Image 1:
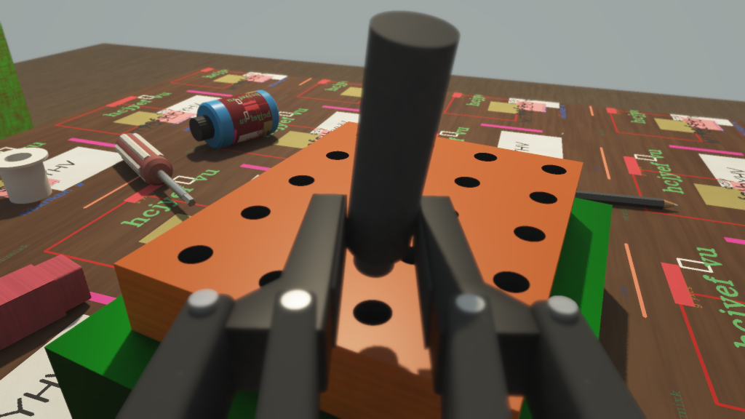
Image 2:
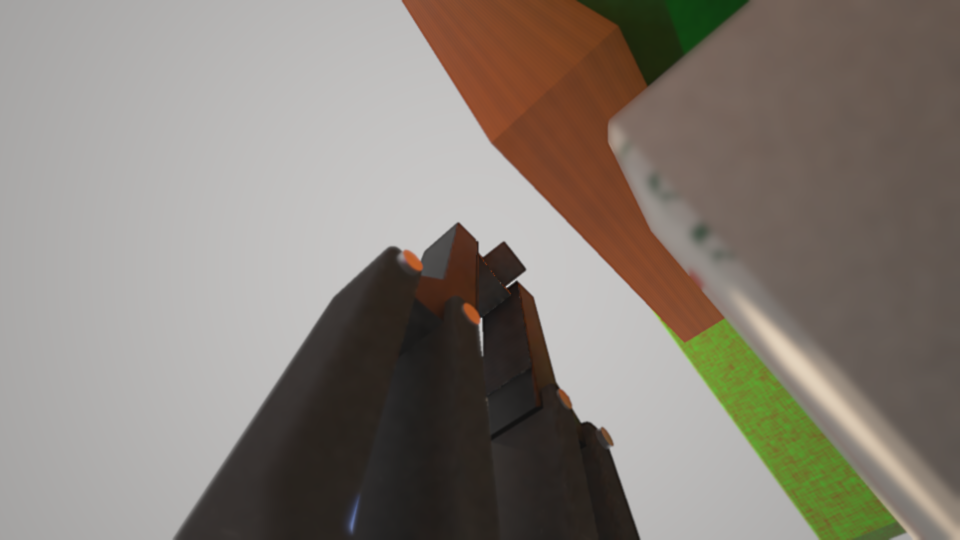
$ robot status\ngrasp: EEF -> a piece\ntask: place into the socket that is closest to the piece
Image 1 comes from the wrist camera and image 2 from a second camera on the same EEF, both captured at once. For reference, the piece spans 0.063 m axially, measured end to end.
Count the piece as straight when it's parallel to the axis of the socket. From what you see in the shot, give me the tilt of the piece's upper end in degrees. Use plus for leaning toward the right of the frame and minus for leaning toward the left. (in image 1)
6°
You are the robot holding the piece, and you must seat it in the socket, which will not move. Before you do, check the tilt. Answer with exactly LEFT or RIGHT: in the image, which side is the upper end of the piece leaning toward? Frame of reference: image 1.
RIGHT
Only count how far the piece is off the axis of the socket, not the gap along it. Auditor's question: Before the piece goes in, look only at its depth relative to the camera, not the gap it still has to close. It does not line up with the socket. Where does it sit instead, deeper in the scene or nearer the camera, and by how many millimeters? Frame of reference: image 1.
Nearer the camera, 2.3 mm
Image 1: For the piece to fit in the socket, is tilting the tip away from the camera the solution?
No
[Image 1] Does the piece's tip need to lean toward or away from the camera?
It needs to lean toward the camera.
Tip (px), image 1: [373, 262]
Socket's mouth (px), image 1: [372, 312]
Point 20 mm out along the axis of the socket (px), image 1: [374, 253]
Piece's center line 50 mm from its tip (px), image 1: [403, 92]
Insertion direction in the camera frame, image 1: [-0.02, 0.88, 0.48]
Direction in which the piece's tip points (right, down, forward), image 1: [-0.12, 0.75, 0.65]
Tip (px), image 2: [515, 255]
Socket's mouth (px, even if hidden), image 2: [565, 210]
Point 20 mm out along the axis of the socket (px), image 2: [511, 254]
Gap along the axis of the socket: 18.7 mm
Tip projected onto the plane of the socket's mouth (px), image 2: [567, 213]
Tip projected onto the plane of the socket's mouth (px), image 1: [372, 317]
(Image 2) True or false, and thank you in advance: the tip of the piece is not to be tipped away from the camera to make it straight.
True
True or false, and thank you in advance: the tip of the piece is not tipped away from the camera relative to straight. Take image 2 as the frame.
False
